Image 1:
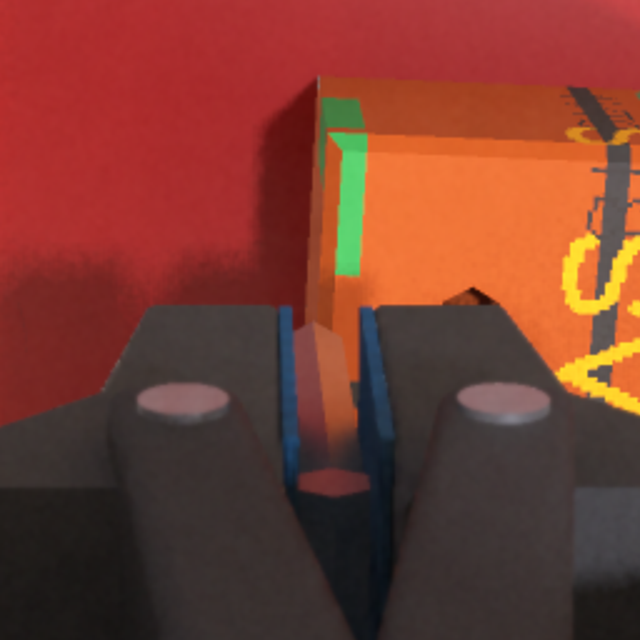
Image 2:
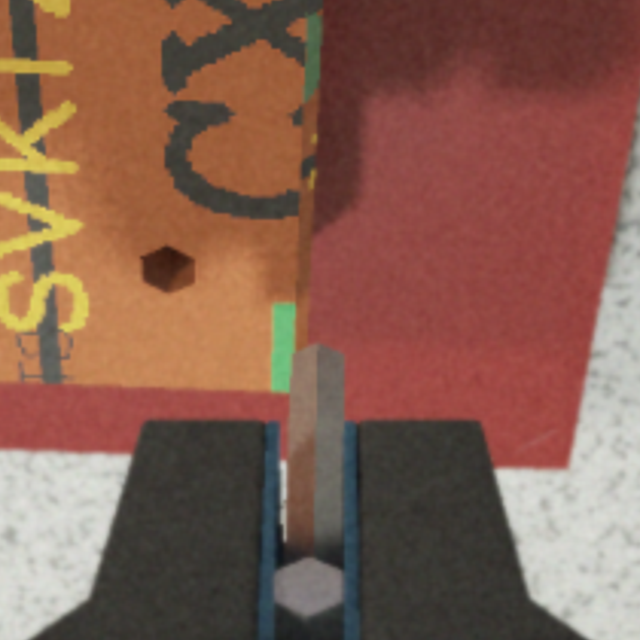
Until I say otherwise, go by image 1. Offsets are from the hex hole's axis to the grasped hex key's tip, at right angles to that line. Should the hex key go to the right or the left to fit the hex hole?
It should go to the right.
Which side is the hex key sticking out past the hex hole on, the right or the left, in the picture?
left
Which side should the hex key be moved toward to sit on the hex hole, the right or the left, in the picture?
right
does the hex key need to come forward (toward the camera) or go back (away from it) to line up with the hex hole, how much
back, 3 mm
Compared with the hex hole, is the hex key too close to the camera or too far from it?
Too close
